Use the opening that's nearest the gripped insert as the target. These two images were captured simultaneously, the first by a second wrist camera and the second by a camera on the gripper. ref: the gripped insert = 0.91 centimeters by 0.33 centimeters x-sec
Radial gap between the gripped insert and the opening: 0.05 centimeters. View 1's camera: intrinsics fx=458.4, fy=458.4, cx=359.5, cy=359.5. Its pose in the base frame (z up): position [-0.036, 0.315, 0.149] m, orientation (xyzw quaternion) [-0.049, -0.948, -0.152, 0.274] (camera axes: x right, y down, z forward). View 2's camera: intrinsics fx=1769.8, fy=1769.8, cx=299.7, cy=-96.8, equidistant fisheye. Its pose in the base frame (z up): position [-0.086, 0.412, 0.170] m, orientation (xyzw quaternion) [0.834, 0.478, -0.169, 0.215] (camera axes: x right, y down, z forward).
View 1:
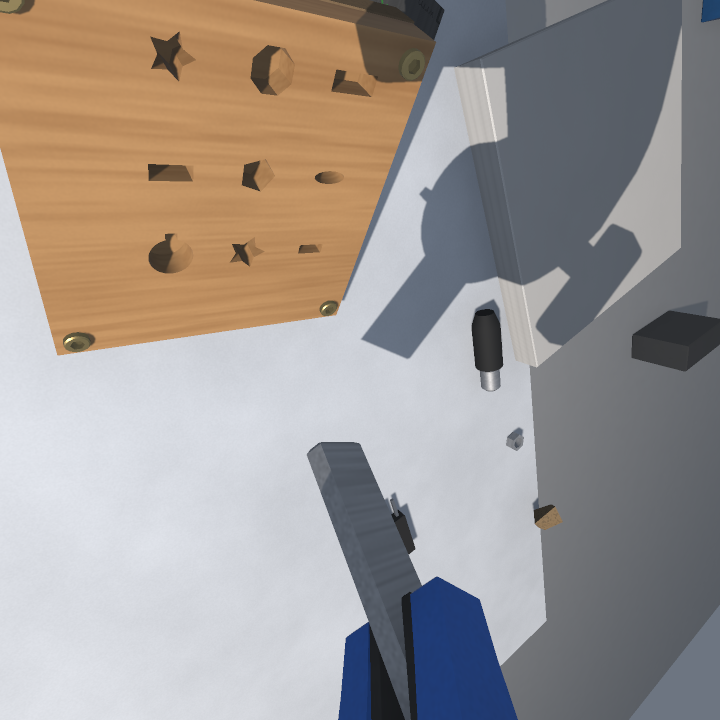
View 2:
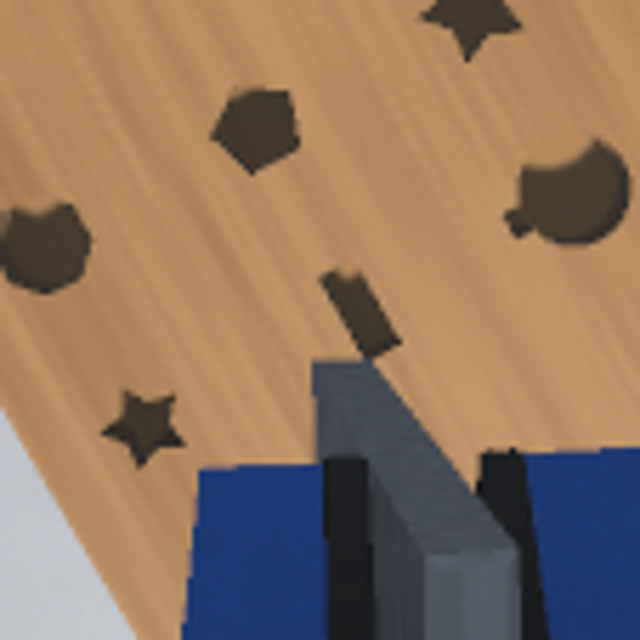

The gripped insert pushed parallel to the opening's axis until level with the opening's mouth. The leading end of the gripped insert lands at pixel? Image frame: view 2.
(318, 273)
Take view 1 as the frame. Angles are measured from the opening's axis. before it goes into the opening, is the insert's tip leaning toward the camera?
yes
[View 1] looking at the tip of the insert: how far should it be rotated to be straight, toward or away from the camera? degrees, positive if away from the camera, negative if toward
+3°
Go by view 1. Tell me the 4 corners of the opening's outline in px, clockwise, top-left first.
(148, 163), (193, 165), (193, 181), (148, 180)
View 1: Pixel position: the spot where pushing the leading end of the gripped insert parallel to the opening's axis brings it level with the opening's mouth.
(194, 166)
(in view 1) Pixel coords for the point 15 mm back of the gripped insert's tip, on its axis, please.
(371, 540)
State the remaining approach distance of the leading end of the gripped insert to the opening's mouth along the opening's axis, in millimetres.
78.6 mm
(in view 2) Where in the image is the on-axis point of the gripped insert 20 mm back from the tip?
(392, 529)
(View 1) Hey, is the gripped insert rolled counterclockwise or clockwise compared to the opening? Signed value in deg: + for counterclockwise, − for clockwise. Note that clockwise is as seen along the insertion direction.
-27
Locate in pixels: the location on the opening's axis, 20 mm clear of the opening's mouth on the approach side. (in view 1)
(194, 225)
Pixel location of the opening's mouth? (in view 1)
(171, 173)
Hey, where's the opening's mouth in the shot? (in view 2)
(360, 310)
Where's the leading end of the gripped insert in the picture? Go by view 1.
(333, 445)
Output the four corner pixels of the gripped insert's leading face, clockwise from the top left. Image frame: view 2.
(320, 368), (359, 366), (364, 504), (325, 506)
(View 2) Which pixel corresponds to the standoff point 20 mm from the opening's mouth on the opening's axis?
(369, 341)
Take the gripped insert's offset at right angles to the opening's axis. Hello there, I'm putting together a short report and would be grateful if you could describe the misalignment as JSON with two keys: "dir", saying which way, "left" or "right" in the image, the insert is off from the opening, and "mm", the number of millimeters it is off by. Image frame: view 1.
{"dir": "right", "mm": 5.6}
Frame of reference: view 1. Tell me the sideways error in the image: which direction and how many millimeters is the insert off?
Right, 5.6 mm
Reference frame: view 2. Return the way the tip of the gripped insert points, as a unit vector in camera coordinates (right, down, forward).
[-0.09, 0.09, 0.99]
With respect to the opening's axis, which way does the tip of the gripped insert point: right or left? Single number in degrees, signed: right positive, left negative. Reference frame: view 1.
+4
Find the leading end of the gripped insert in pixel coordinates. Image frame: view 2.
(342, 437)
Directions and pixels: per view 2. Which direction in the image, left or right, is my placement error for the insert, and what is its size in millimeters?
Left, 4.2 mm
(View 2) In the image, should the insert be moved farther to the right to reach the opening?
Yes
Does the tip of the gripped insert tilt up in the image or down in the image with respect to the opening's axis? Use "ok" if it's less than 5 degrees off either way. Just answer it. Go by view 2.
ok
